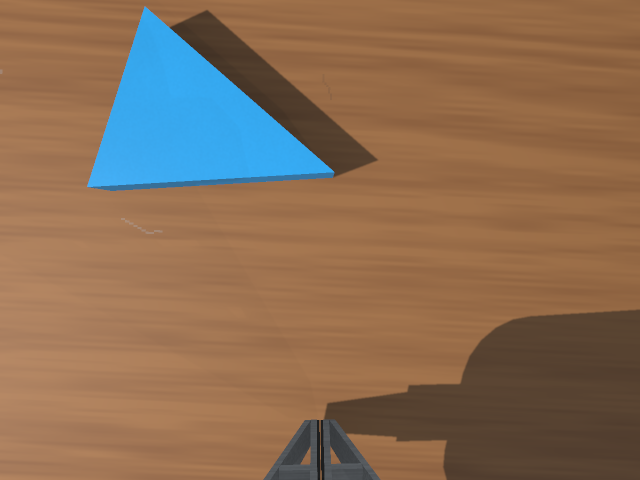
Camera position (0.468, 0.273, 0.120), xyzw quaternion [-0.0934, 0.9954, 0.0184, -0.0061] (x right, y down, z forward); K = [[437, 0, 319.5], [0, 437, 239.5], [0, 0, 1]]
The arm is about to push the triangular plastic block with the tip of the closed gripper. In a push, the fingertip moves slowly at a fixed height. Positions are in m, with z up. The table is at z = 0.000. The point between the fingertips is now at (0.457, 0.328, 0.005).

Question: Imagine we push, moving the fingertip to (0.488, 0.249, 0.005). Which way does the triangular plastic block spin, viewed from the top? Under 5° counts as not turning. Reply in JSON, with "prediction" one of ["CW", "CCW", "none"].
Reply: {"prediction": "CCW"}

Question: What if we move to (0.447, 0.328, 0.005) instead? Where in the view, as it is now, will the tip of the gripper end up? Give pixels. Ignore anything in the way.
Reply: (357, 438)

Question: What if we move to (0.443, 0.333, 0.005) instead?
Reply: (367, 460)

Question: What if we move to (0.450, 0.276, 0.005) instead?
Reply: (381, 245)
